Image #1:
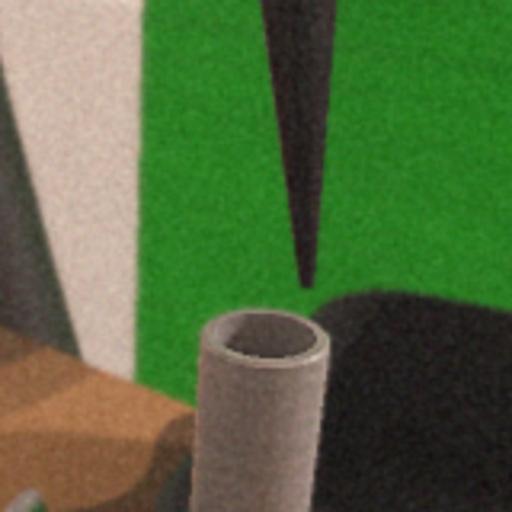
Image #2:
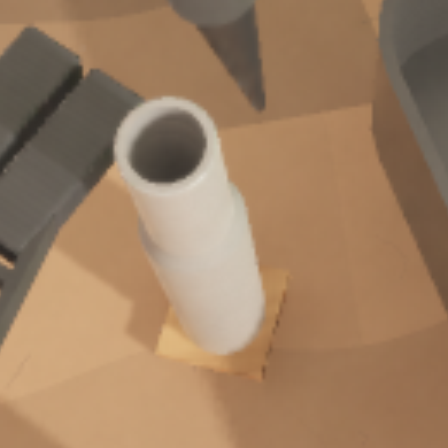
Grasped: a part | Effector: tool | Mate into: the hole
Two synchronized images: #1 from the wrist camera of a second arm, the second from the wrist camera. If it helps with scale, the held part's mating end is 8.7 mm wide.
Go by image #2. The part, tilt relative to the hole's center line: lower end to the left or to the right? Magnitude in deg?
4° right
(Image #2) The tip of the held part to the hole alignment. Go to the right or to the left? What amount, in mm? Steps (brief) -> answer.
Lower end at (259, 105), hole at (165, 144)
Gap along the axis ≈ 0.3 mm
Pushed straight in, it lands at (259, 106)
Its miss has a component of 100.1 px to the right
Scale that way ≈ 7.66 px/mm
Offset = 100.1 / 7.66 = 13.1 mm
=> 13.1 mm left
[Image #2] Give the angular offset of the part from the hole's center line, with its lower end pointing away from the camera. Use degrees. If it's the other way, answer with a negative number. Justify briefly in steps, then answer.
If it were straight, the part would be seen about 17° from end-on
It's seen about 23° from end-on
Its top leans 23 - 17 = 6° further from the camera, so its lower end points nearer to the camera
=> -6
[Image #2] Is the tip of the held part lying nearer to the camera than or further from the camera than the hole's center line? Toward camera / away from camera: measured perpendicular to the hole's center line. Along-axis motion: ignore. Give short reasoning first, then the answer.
Image #2: lower end at (259, 105), hole at (165, 144)
Image #1: lower end at (307, 286), hole at (265, 334)
Let g be the gap along the axis, d the offset away from image #2's camera, and s the offset to the right in image #2
s ≈ 13.1 mm
In image #2 it looks 0.6 mm out along the axis: 0.29 g + 0.95 d - 0.1 s = 0.6
In image #1 it looks 5.9 mm out along the axis: 0.9 g + 0.2 d + 0.4 s = 5.9
Solving: g = 0.3 mm, d = 1.9 mm
=> Further
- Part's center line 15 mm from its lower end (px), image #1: (303, 160)
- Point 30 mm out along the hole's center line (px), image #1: (291, 41)
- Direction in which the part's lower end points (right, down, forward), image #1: [0.15, 0.86, 0.49]
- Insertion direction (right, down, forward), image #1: [0.02, 0.87, 0.50]
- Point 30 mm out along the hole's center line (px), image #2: (141, 74)
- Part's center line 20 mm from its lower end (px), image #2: (237, 45)
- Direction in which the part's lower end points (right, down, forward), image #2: [0.01, 0.48, 0.88]
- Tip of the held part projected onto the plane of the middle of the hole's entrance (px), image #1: (306, 289)
